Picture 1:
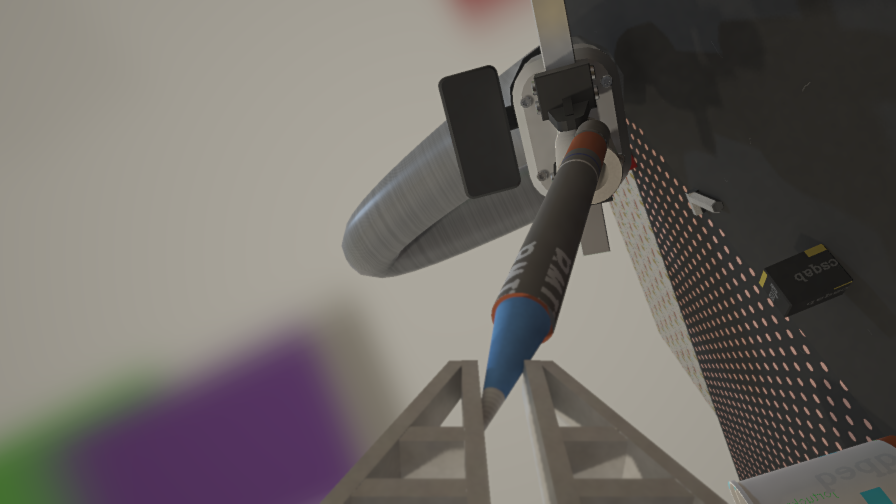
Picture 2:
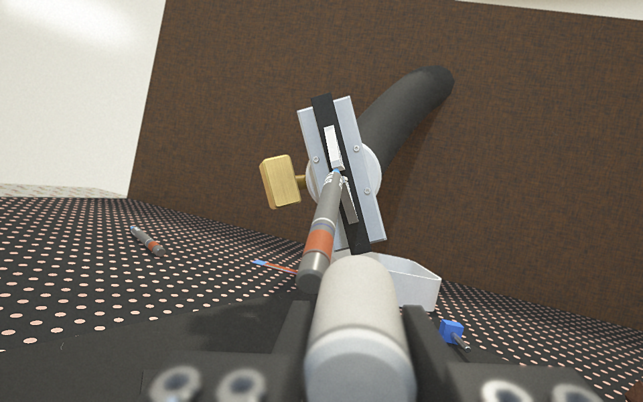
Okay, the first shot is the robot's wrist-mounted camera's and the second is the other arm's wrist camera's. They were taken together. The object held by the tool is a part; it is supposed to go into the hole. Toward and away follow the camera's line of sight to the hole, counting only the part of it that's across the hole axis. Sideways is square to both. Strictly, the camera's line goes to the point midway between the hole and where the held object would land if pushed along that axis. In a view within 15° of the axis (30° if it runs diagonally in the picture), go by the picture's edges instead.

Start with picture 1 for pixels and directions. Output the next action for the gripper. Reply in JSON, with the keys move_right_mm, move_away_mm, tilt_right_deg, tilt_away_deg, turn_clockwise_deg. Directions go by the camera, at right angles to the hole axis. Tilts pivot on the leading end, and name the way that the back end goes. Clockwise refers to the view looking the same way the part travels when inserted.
{"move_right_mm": -4.0, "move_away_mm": 14.0, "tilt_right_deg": 11, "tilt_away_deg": 0, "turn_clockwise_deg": 0}
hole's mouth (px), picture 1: (589, 174)
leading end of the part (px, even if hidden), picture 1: (593, 135)
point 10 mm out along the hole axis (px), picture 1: (592, 185)
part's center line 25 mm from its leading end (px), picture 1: (582, 164)
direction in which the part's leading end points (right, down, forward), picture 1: [0.34, -0.48, 0.81]
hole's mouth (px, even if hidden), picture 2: (357, 288)
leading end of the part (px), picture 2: (310, 284)
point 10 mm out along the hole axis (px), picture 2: (357, 273)
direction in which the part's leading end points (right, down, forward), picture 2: [-0.11, 0.40, -0.91]
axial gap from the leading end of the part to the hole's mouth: 7.1 mm
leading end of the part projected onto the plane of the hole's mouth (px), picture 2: (307, 295)
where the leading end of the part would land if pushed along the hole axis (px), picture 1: (591, 129)
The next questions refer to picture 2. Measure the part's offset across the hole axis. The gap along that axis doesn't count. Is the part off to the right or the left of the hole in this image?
The left
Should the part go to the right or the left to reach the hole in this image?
The right
